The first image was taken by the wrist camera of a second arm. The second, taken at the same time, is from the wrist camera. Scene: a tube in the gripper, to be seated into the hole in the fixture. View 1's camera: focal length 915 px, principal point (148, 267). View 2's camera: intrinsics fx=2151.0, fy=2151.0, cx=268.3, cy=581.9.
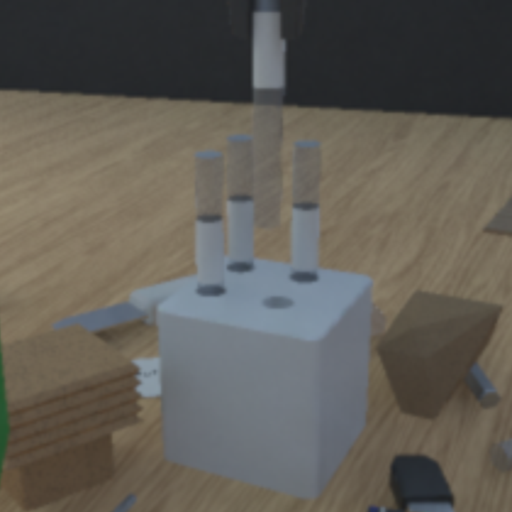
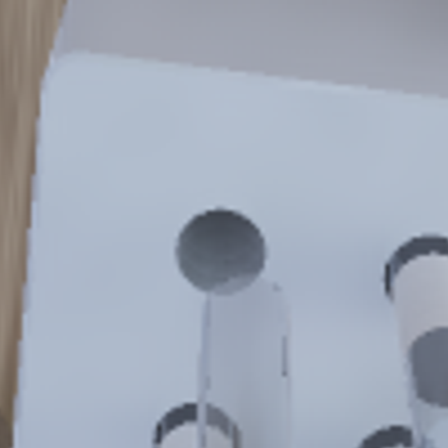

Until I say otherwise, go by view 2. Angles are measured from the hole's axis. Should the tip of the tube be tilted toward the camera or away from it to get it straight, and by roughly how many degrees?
Away from the camera, 3°
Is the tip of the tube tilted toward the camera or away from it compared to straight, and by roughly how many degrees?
Toward the camera, 3°
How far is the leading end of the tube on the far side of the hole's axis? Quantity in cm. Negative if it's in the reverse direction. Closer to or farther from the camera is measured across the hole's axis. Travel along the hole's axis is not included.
-0.37
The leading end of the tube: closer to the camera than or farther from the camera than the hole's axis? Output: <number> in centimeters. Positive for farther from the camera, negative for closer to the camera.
-0.37
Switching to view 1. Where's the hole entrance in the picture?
(277, 302)
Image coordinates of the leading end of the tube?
(265, 225)
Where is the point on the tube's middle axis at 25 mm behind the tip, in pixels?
(267, 141)
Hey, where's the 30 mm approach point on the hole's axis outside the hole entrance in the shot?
(278, 209)
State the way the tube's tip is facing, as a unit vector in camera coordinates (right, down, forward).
[0.02, 0.95, 0.31]
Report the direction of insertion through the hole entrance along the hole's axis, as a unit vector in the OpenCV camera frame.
[0.04, 0.93, 0.36]
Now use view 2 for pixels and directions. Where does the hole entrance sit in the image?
(220, 252)
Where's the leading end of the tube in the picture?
(246, 312)
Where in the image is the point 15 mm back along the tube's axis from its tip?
(245, 381)
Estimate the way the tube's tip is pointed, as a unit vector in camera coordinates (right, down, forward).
[-0.01, -0.53, 0.85]
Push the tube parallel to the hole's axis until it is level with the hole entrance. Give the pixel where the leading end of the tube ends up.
(247, 221)
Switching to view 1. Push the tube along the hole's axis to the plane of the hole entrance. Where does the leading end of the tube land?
(265, 306)
